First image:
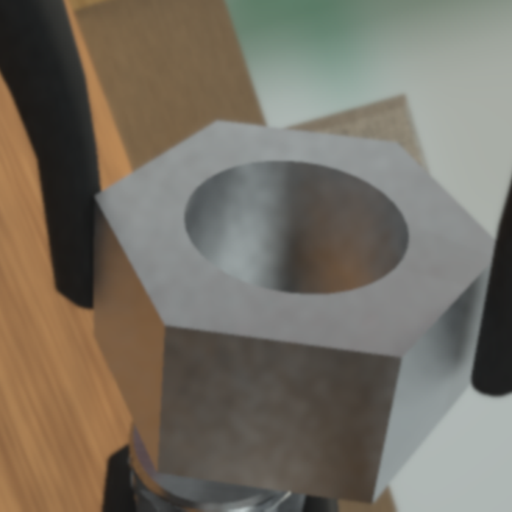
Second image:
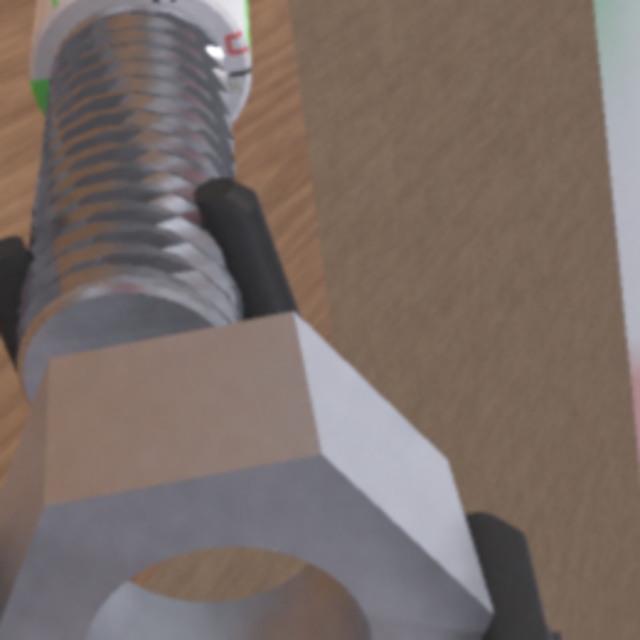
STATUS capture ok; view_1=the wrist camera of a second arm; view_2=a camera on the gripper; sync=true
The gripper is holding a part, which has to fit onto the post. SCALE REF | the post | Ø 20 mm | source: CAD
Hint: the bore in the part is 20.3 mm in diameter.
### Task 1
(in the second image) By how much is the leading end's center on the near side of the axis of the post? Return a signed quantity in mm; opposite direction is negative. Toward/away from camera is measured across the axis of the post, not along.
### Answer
-0.5
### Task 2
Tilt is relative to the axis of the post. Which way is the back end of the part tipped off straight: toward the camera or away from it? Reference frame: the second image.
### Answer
The back end is tipped toward the camera.
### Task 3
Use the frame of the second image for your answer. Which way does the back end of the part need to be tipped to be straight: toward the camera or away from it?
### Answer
The back end needs to be tipped away from the camera.
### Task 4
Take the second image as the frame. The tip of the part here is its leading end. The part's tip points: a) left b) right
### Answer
a
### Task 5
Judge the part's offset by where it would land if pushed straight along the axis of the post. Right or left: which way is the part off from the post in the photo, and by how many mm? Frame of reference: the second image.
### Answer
Right, 6.7 mm
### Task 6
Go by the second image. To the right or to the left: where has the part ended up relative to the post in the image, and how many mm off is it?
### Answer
To the right, 6.7 mm
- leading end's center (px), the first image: (278, 362)
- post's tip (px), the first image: (217, 431)
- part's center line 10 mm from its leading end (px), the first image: (288, 282)
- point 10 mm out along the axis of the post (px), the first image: (216, 367)
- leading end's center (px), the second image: (211, 501)
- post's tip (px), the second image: (129, 376)
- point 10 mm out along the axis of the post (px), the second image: (126, 461)
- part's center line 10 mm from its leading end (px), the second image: (220, 591)
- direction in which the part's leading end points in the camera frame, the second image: [-0.03, -0.41, 0.91]
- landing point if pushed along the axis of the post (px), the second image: (208, 382)
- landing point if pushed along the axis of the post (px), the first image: (276, 451)
